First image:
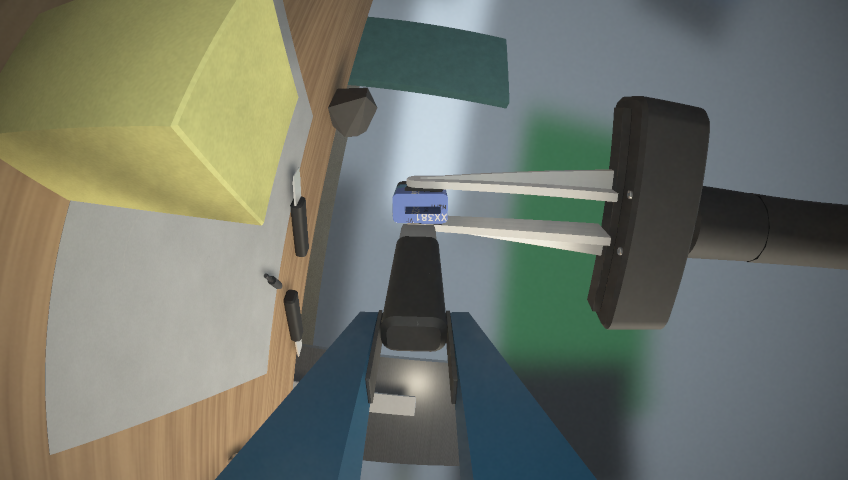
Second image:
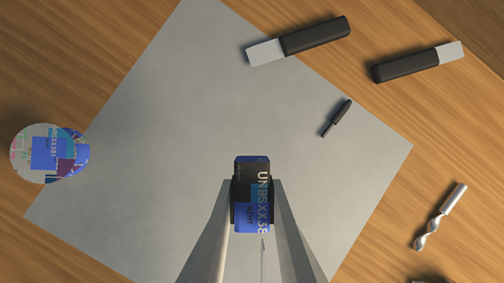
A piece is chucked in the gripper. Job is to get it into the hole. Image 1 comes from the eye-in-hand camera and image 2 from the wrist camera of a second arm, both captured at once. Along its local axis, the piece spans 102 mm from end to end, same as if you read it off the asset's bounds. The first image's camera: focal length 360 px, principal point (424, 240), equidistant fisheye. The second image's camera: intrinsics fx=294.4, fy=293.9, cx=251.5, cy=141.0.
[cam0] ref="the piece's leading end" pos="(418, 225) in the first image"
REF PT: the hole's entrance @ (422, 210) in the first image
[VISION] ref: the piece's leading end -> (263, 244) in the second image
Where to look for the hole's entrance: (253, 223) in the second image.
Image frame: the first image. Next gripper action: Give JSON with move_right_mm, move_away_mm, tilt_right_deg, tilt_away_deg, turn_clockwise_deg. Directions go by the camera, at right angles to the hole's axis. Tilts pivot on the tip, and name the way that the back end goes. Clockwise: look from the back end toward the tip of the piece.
{"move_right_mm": 1.9, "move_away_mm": -5.2, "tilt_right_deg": 0, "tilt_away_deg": 0, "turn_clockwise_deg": -2}
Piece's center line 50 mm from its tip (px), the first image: (416, 263)
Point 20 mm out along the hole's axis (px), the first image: (422, 220)
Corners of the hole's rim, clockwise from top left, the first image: (404, 206), (440, 206), (440, 213), (404, 213)
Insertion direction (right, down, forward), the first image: [0.01, -0.36, 0.93]
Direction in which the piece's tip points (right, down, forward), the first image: [0.00, -0.36, 0.93]
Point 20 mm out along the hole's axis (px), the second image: (253, 260)
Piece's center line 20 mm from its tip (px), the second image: (263, 280)
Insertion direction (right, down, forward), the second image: [0.00, -1.00, -0.04]
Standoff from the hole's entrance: 12 mm
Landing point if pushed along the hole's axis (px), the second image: (263, 222)
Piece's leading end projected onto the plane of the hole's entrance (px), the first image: (418, 218)
